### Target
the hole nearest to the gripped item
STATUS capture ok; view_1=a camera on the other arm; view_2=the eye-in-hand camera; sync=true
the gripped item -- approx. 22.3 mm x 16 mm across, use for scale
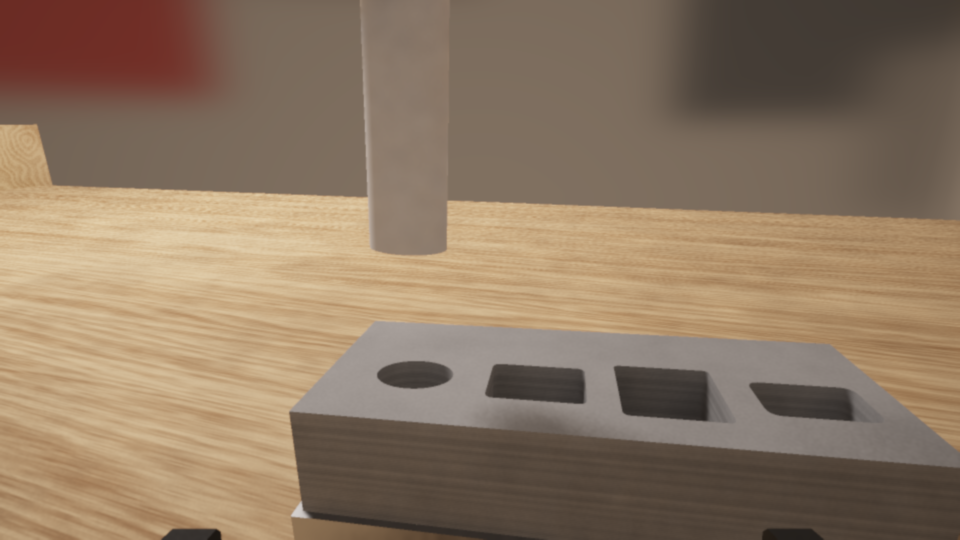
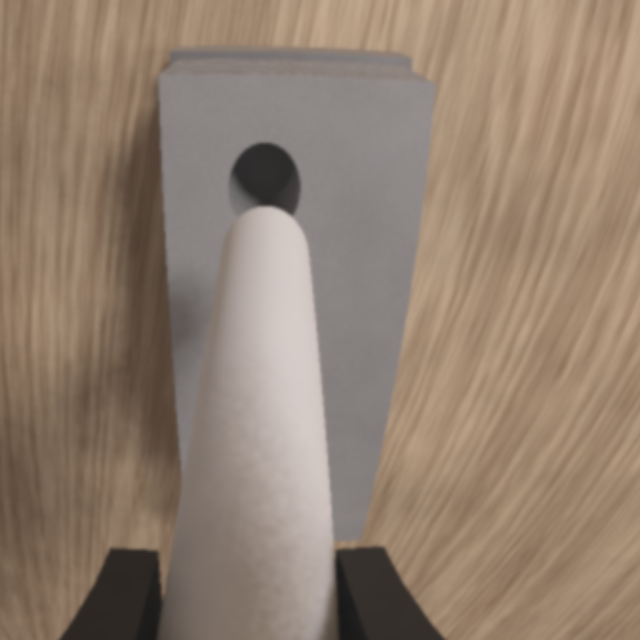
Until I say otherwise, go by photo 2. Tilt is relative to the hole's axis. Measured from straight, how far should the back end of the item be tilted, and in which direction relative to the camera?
3°, toward the camera
